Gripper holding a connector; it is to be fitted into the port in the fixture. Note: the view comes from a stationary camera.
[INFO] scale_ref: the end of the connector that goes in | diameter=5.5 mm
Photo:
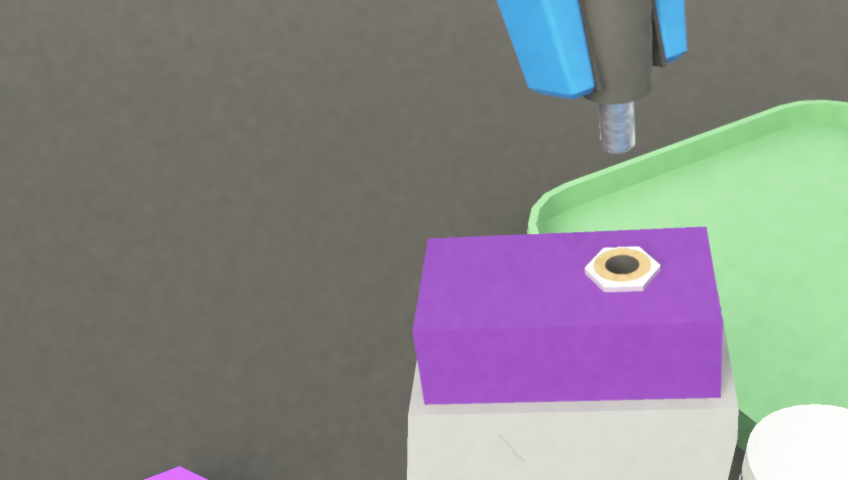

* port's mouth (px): (622, 264)
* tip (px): (617, 147)
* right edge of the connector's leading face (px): (629, 147)
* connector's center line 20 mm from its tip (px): (613, 34)
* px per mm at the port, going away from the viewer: 3.4
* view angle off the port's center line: 54.1 deg
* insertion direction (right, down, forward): [0.12, 0.82, 0.56]
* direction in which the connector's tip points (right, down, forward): [0.12, 0.82, 0.56]
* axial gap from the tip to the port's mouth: 23.4 mm
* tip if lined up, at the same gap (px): (618, 147)
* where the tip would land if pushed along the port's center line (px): (621, 264)
